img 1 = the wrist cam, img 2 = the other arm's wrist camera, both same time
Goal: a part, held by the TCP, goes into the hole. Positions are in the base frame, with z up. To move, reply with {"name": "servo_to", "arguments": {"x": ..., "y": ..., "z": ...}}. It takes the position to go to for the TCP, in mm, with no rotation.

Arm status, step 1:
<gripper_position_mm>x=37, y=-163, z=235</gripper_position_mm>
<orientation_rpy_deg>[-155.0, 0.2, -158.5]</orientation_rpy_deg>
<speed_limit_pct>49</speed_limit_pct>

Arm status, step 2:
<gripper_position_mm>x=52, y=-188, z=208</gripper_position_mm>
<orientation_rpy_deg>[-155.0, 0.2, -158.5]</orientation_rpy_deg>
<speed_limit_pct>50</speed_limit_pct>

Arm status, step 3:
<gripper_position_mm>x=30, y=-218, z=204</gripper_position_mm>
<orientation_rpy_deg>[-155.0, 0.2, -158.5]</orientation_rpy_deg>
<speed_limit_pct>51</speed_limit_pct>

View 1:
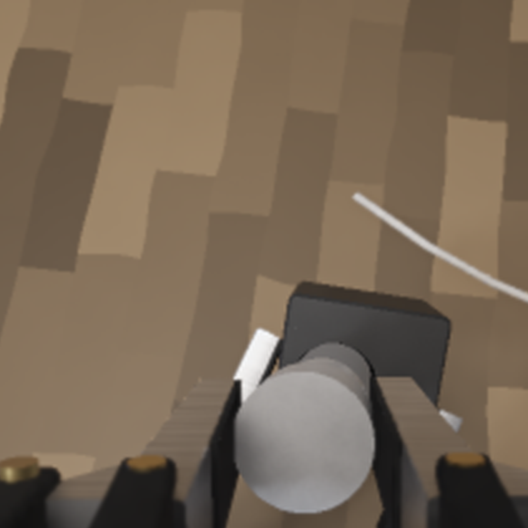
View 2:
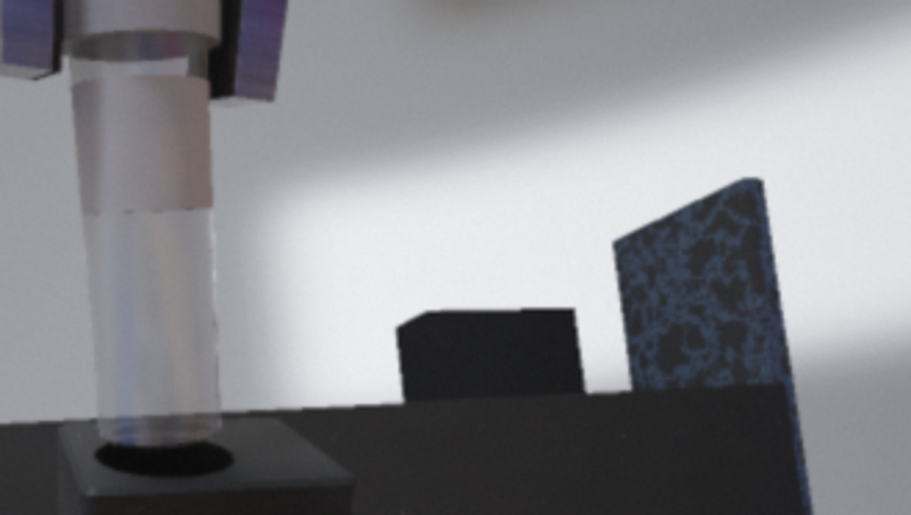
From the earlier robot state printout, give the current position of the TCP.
x=30, y=-218, z=204
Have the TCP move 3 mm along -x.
{"name": "servo_to", "arguments": {"x": 27, "y": -218, "z": 204}}
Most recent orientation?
[-155.0, 0.2, -158.5]
